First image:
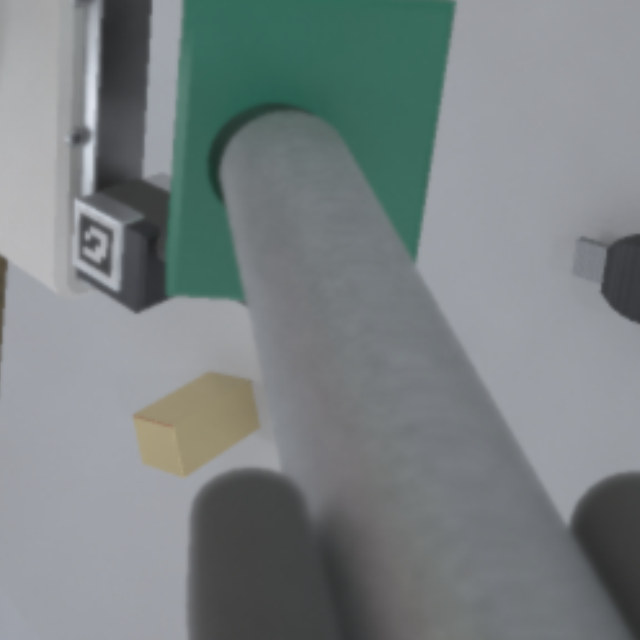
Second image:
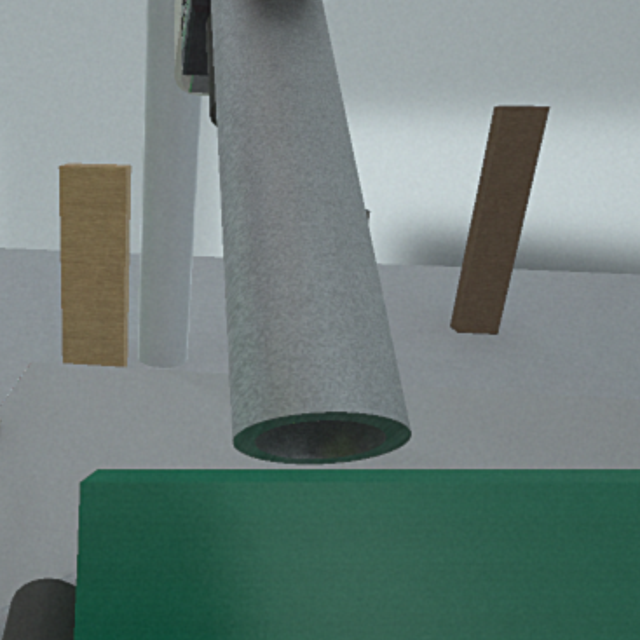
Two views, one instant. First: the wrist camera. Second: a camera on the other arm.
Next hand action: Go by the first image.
Tilt the gripped pipe's rear end 3° toward the viewer, pivoting on its leading end. Move the gripped pipe 1.6 mm to the left and 1.3 mm away from the viewer. Then guide it straight in.
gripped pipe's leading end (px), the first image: x=285, y=171
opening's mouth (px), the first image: x=273, y=165
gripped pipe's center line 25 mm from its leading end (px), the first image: x=313, y=246
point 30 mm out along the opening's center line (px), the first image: x=296, y=243
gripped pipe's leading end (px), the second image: x=318, y=441
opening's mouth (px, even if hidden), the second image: x=345, y=497
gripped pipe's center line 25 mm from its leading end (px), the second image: x=298, y=275
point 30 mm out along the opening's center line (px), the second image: x=309, y=280
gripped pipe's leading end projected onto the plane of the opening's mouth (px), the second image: x=327, y=499
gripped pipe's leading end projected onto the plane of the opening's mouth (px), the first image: x=280, y=156
